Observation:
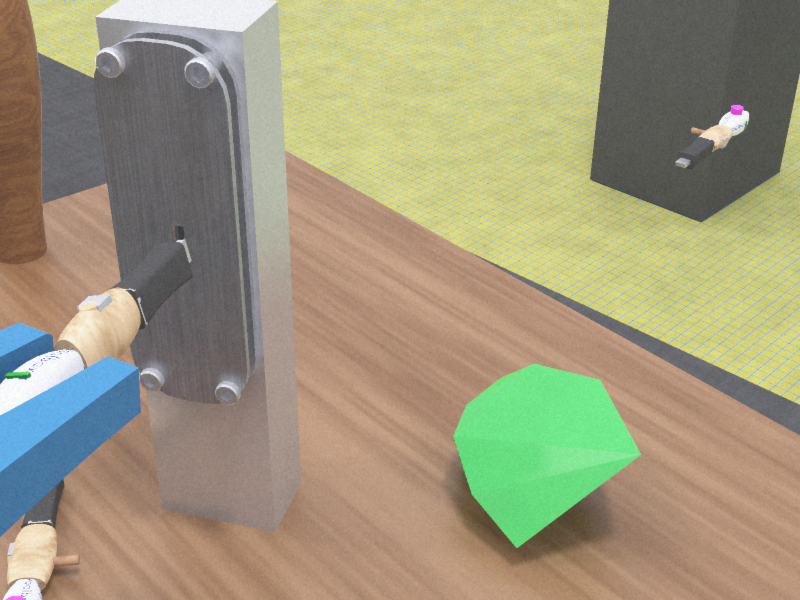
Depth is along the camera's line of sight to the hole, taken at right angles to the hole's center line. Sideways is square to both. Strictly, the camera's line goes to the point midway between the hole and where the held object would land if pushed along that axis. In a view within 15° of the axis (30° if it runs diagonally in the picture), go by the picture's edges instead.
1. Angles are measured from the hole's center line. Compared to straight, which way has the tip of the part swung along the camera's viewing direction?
Away from the camera
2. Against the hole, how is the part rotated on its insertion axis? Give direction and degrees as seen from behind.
Anticlockwise 14°
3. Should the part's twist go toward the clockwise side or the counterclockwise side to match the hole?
clockwise
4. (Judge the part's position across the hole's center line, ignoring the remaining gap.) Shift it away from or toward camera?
Away
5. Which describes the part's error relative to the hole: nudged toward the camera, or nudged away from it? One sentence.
It's nudged toward the camera.
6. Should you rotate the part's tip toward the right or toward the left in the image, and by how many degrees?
Toward the left, 2°
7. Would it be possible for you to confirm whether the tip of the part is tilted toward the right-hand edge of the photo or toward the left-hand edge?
It is tilted toward the right-hand edge.
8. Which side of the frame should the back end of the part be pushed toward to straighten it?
Right
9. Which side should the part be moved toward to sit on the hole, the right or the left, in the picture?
left
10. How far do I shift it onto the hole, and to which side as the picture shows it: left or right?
2.9 mm to the left
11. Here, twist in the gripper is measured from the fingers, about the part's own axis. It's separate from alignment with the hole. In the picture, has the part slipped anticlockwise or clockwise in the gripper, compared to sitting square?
anticlockwise
